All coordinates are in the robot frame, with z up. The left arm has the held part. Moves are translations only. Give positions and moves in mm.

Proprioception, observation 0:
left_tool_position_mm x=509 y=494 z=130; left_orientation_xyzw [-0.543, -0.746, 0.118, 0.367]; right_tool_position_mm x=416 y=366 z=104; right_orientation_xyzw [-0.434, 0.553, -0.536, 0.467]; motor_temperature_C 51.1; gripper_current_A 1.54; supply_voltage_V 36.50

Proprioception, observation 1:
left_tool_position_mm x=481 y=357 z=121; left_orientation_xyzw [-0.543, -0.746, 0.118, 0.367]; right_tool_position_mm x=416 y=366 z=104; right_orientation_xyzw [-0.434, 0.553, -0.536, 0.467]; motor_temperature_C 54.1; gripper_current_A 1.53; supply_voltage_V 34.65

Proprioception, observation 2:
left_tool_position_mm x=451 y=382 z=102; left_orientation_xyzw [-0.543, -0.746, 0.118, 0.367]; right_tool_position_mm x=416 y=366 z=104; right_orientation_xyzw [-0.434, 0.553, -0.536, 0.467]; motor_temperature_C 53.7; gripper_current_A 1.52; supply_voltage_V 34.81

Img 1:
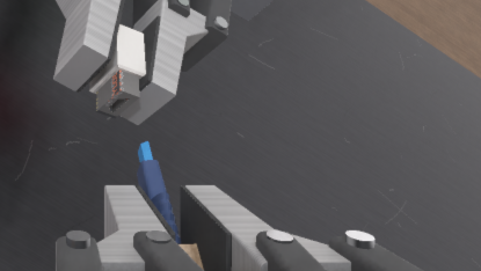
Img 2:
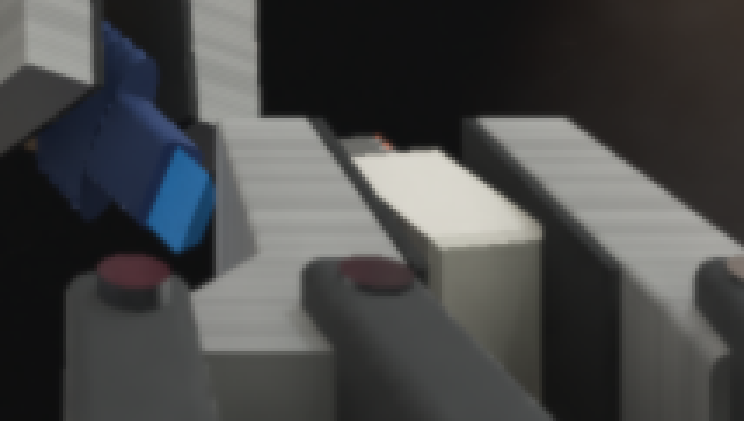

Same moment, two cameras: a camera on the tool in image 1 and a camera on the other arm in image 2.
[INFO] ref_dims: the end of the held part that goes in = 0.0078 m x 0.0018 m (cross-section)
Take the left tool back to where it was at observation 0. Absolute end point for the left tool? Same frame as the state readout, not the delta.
x=509 y=494 z=130
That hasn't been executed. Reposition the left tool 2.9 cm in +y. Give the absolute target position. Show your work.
Now at x=451 y=382 z=102
Move by x=0 y=29 z=0
x: 451 + 0 = 451
y: 382 + 29 = 411
z: 102 + 0 = 102
Answer: x=451 y=411 z=102
